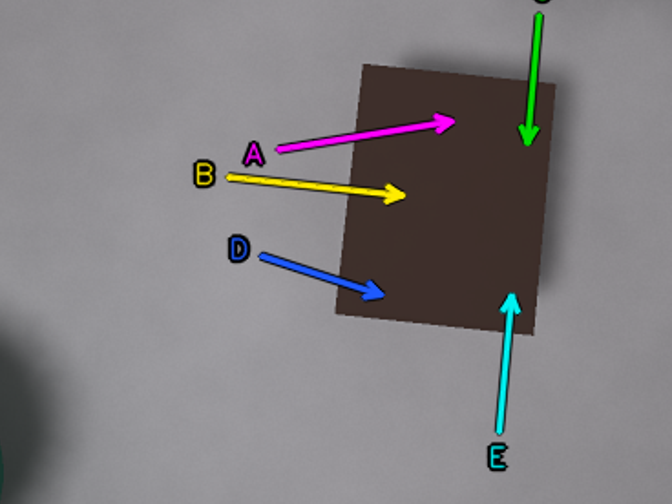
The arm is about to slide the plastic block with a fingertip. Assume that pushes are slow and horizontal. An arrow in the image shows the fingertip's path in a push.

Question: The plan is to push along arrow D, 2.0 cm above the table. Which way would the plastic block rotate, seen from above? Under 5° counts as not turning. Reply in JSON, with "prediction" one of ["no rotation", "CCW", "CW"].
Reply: {"prediction": "CCW"}
